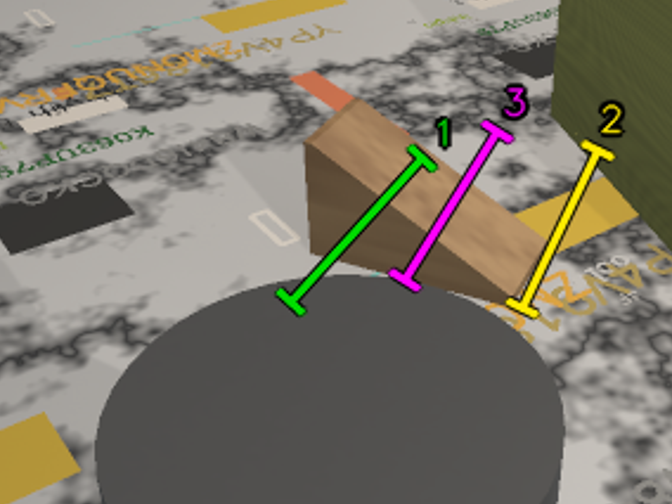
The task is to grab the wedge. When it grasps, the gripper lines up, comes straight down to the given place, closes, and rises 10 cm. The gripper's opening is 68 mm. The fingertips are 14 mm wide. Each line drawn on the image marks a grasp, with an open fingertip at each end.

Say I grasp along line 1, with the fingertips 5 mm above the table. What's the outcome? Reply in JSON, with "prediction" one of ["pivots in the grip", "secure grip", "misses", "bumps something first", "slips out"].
{"prediction": "secure grip"}
